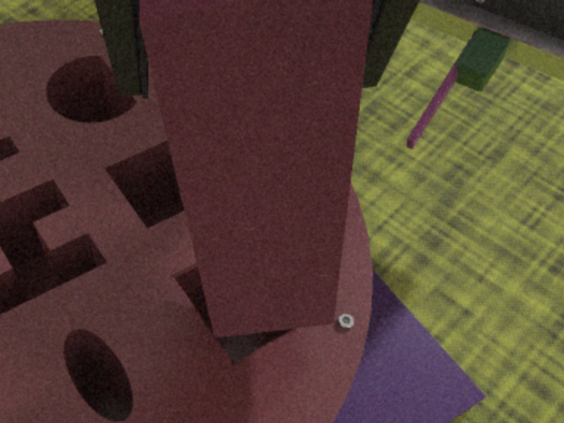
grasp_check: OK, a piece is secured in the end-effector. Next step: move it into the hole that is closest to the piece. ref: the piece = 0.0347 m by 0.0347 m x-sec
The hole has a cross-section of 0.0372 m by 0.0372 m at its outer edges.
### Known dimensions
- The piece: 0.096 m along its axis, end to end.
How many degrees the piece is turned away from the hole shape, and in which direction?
29° clockwise
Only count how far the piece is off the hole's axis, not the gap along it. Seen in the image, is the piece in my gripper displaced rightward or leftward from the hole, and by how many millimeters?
Rightward, 4.7 mm
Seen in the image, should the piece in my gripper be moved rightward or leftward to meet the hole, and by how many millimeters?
Leftward, 4.7 mm
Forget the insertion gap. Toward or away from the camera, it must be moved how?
Away from the camera
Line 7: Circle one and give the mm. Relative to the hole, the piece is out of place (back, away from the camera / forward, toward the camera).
Forward, toward the camera, 4.7 mm
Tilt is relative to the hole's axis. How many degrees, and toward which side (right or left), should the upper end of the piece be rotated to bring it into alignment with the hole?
10° to the right
